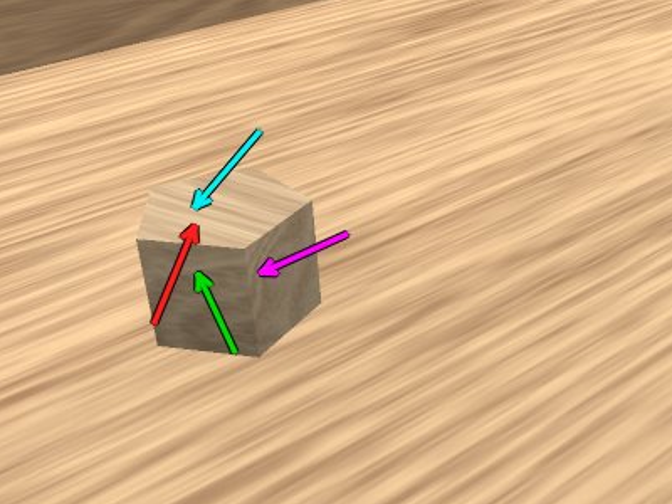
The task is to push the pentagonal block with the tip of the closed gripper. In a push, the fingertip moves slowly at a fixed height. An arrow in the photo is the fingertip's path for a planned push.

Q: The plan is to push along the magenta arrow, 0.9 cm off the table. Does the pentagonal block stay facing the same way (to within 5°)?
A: Yes

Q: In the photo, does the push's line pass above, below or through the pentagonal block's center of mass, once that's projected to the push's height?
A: Through it

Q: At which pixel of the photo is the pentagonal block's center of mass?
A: (227, 259)
